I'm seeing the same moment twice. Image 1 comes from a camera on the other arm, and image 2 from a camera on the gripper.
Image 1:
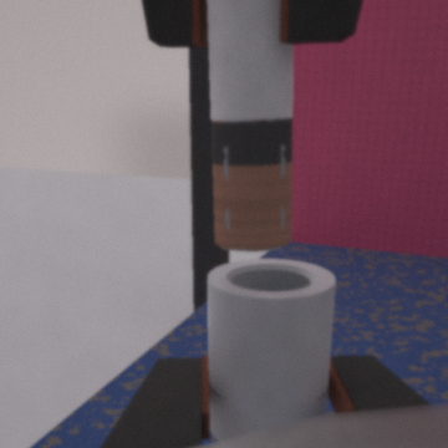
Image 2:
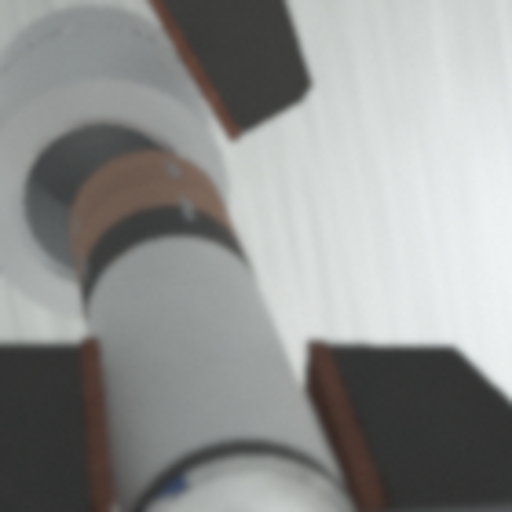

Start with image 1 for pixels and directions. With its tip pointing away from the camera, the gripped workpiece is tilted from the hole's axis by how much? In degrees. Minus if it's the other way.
-2
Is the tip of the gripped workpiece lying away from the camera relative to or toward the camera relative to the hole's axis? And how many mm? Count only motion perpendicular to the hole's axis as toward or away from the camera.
1.1 mm away
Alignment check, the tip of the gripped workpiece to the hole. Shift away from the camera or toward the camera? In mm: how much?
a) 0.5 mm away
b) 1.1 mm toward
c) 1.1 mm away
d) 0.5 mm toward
b
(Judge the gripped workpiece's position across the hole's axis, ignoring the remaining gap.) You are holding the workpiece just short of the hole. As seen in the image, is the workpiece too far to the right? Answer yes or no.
No
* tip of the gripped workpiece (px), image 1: (253, 243)
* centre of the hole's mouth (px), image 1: (270, 276)
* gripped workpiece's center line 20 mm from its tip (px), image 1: (251, 90)
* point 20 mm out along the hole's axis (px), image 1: (275, 127)
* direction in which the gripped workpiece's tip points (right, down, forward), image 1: [0.04, 0.94, 0.33]
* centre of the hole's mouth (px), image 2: (103, 203)
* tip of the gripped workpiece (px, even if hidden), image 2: (147, 223)
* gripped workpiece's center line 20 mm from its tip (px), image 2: (183, 345)
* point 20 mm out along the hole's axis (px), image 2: (116, 311)
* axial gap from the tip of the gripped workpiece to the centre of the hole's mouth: 4.4 mm
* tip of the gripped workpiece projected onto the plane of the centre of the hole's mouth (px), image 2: (143, 202)
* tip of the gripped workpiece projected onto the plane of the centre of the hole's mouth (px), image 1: (252, 273)
